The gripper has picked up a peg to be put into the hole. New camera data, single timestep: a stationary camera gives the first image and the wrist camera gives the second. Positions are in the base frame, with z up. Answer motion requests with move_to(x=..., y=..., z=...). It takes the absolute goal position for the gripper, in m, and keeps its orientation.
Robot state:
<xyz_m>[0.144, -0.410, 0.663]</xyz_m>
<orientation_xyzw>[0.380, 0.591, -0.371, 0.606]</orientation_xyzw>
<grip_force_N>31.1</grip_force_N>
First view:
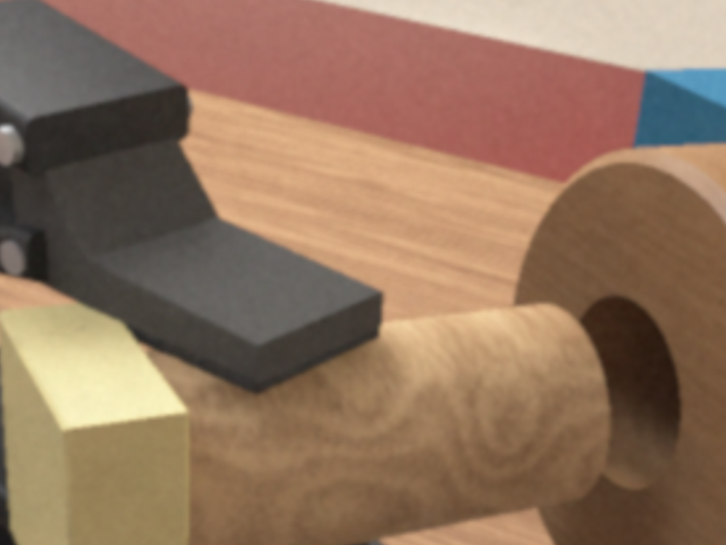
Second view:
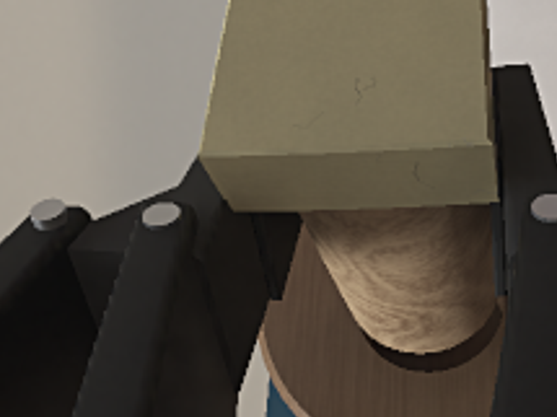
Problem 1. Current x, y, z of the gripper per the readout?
[0.144, -0.410, 0.663]
